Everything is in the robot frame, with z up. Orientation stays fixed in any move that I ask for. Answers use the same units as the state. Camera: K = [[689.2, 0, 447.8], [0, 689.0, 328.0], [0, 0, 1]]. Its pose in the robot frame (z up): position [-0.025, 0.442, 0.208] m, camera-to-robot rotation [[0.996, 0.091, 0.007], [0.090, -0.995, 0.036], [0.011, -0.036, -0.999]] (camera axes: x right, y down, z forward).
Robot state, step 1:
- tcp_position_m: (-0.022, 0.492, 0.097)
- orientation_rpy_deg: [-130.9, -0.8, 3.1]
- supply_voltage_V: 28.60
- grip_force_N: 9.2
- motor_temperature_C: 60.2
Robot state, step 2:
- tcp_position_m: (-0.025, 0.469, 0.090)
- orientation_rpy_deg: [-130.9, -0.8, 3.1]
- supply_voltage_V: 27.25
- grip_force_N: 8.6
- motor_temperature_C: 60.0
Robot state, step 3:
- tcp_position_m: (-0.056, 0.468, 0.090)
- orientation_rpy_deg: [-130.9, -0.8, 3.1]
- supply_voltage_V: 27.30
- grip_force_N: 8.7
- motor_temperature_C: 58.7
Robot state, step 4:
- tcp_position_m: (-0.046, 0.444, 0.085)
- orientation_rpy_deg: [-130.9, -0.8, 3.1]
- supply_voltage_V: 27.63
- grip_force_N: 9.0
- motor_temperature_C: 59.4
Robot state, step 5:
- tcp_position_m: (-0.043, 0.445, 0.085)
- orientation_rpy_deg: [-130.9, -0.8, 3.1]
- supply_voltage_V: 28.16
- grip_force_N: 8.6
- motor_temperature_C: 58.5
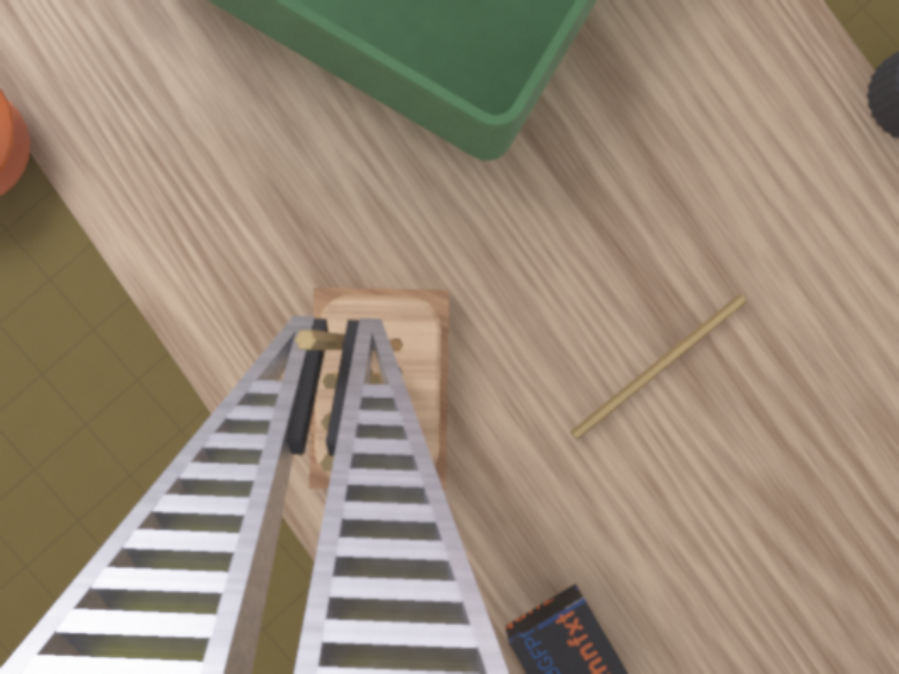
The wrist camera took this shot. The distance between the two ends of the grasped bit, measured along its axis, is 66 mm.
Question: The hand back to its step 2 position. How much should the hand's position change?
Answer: (0.018, 0.024, 0.005)
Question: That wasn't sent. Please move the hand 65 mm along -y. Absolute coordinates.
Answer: (-0.043, 0.380, 0.085)
